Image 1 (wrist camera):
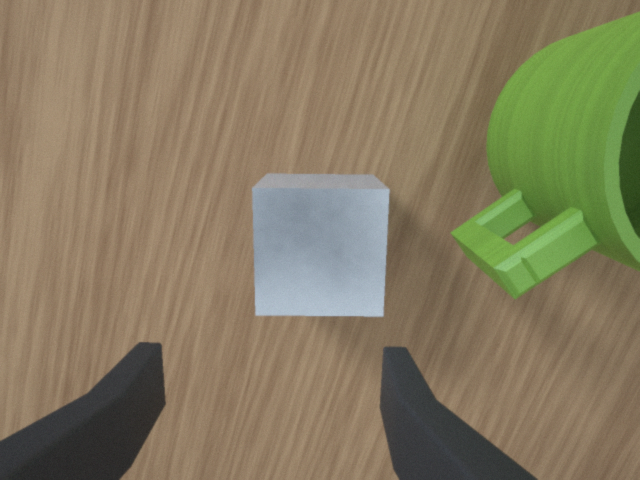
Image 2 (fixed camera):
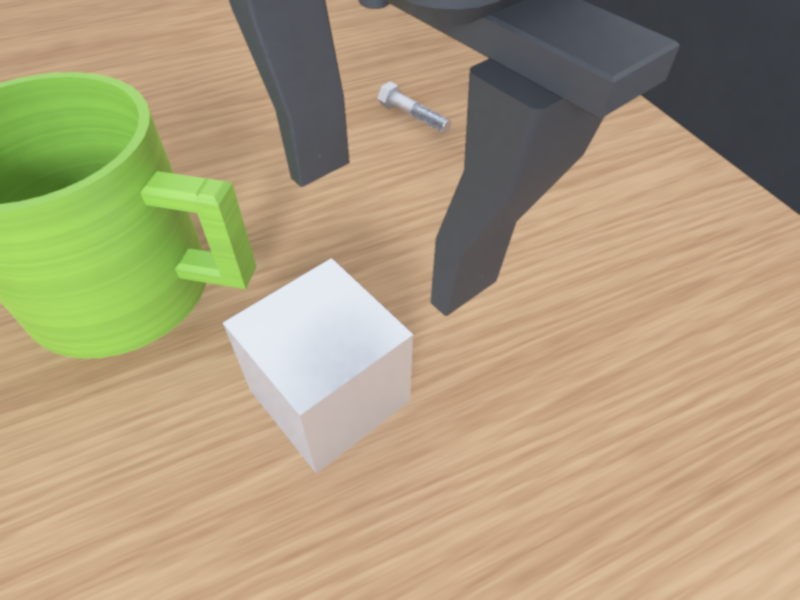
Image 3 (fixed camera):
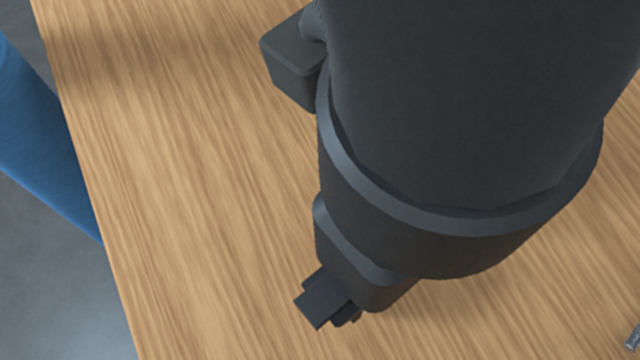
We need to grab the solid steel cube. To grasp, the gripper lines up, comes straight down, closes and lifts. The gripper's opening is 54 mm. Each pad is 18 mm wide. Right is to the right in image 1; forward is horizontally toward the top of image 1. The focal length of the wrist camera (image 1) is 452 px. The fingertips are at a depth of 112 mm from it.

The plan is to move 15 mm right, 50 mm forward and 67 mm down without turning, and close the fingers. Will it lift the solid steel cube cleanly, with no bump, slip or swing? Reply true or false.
false

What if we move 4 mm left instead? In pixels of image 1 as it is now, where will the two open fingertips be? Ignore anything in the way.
(147, 374) and (365, 378)

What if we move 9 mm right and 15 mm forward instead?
(195, 319) and (419, 324)

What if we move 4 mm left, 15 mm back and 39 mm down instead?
(193, 353) and (352, 356)

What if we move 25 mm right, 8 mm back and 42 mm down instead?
(278, 329) and (435, 332)

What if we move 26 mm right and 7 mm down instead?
(272, 360) and (477, 364)

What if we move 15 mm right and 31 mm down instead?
(244, 321) and (416, 325)

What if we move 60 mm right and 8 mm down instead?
(400, 358) and (602, 361)

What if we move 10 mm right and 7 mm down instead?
(211, 360) and (416, 363)
